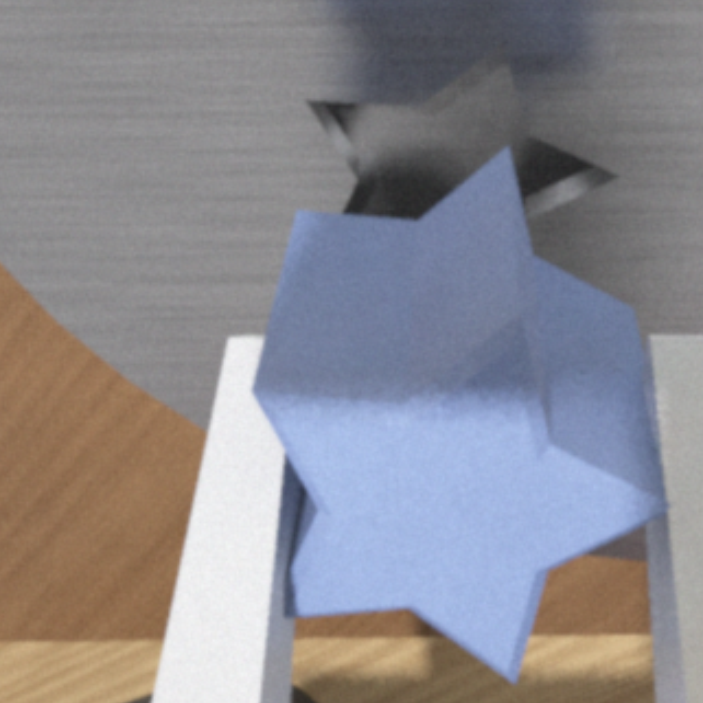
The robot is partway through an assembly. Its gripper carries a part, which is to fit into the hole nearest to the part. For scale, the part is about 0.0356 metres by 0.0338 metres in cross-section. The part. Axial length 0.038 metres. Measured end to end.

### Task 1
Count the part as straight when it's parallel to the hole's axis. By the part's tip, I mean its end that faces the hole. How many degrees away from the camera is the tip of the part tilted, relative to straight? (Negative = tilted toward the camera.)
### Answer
17°
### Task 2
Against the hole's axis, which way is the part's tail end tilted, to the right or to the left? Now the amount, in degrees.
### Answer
0°
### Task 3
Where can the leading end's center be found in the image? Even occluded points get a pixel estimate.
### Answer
[450, 303]
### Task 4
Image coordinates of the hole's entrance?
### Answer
[451, 178]
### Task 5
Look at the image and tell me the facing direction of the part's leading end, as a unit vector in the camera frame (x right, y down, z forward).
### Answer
[0.00, -0.41, 0.91]
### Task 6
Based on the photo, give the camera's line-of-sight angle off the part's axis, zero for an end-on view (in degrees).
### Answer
26
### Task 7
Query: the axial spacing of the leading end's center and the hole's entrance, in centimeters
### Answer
2.05
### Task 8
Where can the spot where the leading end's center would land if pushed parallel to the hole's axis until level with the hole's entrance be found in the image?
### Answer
[452, 178]
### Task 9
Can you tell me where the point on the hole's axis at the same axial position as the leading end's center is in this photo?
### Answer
[449, 304]
